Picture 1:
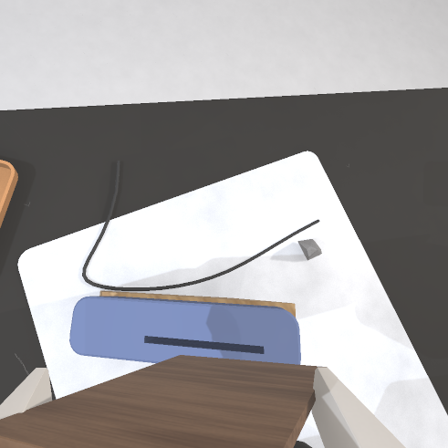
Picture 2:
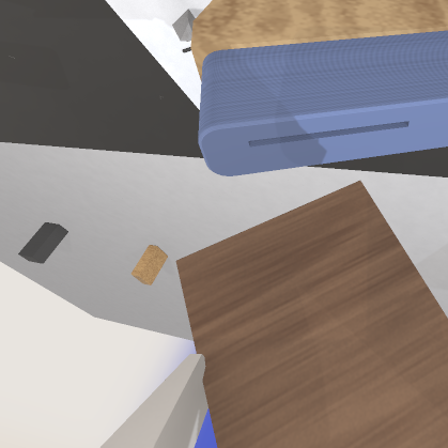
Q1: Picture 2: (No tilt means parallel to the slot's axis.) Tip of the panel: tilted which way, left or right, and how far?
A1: 15° to the left
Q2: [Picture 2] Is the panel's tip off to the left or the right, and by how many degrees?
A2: The left, 15°
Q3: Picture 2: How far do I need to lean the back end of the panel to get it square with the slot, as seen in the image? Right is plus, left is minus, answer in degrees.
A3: -15°
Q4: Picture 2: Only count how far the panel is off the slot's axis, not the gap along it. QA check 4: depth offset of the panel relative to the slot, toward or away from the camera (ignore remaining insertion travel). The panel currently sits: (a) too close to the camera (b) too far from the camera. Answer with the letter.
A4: a
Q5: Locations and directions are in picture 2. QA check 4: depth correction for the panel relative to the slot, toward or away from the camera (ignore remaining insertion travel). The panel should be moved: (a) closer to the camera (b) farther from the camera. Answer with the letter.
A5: b
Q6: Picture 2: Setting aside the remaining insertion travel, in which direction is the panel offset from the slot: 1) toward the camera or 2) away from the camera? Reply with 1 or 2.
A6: 1
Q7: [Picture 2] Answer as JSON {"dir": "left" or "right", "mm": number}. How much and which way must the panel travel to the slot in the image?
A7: {"dir": "right", "mm": 21}
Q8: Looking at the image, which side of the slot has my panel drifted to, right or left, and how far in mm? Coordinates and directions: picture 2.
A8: Left, 21 mm
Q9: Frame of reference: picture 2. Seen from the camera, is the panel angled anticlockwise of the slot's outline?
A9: Yes
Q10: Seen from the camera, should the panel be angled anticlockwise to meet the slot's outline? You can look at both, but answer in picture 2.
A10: No
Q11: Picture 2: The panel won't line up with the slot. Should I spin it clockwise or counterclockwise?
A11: Spin it 3° clockwise.
